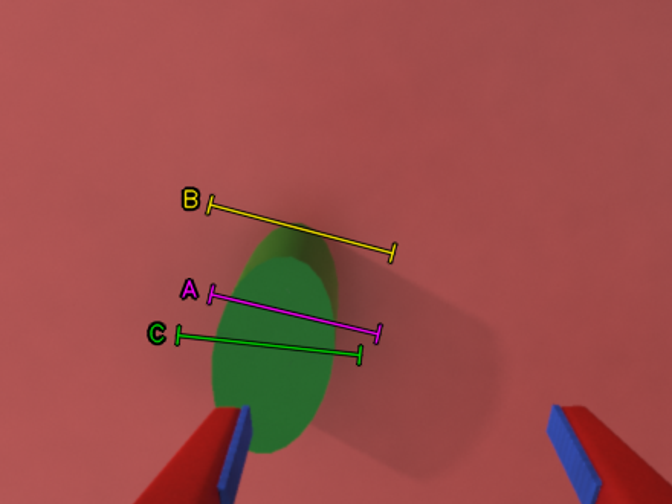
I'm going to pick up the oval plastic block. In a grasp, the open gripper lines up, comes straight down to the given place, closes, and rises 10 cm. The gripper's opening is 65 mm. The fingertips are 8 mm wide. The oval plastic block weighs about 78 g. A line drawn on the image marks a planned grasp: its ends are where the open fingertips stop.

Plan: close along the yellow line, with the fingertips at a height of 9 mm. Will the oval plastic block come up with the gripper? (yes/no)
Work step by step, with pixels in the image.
Open fingertips: [210, 204] and [392, 253]
Way in: clear.
The fingers overlap it by 24 mm from their tips.
They only catch its edge, so the first finger pushes it aside.
Answer: no
